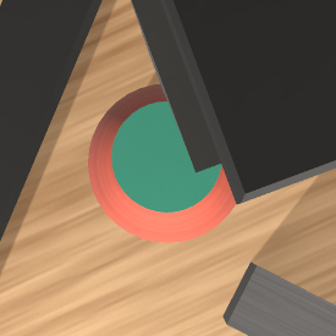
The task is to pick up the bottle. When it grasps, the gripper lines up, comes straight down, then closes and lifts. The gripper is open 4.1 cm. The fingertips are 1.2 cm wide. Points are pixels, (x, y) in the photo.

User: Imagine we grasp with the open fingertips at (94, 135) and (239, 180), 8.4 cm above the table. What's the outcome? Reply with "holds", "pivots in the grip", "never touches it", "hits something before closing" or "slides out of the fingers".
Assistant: holds
